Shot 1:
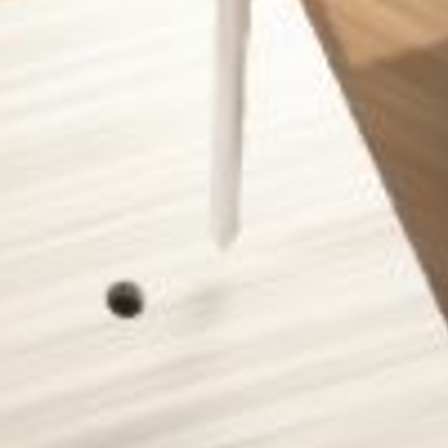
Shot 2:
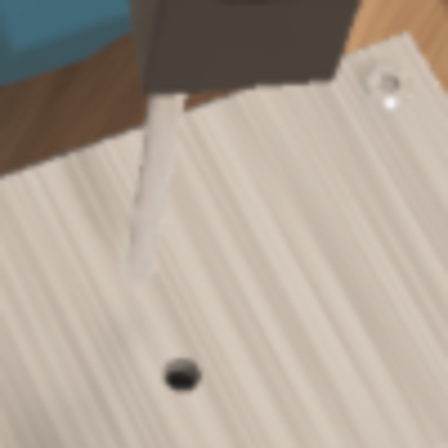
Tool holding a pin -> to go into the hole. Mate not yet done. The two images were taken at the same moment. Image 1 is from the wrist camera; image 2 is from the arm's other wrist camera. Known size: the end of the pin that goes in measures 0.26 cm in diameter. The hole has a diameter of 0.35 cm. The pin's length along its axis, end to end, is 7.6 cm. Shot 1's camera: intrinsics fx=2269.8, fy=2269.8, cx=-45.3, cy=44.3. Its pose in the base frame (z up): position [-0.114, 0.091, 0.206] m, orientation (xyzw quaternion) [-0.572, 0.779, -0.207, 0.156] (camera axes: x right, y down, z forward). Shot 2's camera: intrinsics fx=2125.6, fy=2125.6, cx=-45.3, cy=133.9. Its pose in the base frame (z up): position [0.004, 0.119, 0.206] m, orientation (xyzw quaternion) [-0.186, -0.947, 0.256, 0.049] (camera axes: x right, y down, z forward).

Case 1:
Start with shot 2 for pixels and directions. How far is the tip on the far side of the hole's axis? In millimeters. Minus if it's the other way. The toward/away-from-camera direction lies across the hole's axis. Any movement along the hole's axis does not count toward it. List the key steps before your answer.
Shot 2: tip at (136, 284), hole at (181, 375)
Shot 1: tip at (222, 250), hole at (125, 299)
Let g be the gap along the axis, d the offset away from shot 2's camera, and s the offset to the right in shot 2
s ≈ -5.5 mm
In shot 2 it looks 7.0 mm out along the axis: 0.41 g + 0.91 d + 0.03 s = 7.0
In shot 1 it looks 5.2 mm out along the axis: 0.41 g - 0.12 d - 0.91 s = 5.2
Solving: g = 2.5 mm, d = 6.8 mm
Final answer: 6.8
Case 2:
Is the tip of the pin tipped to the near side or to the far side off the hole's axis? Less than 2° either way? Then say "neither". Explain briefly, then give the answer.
Tip at (136, 284)
30 mm back along its center line: (159, 142)
If it were straight, that would be at (163, 116)
The difference has a component of 25.7 px to the near side
At about 10.97 px/mm, that's 25.7 / 10.97 = 2.3 mm
Its tail end leans asin(2.3 / 30) = 4° that way, so its tip points to the far side
Final answer: Far side
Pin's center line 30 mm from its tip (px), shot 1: (230, 70)
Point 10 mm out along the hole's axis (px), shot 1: (133, 248)
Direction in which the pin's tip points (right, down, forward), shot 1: [0.08, 0.52, 0.85]
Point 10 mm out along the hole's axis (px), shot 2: (192, 327)
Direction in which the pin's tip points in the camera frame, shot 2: [0.02, 0.43, 0.90]
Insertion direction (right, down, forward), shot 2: [0.00, 0.50, 0.86]
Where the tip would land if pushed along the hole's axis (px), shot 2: (134, 297)
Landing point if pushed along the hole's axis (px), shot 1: (219, 263)
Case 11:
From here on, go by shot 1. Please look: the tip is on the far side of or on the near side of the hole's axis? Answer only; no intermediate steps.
Far side
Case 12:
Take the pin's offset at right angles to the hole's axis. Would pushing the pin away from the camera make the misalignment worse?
Yes
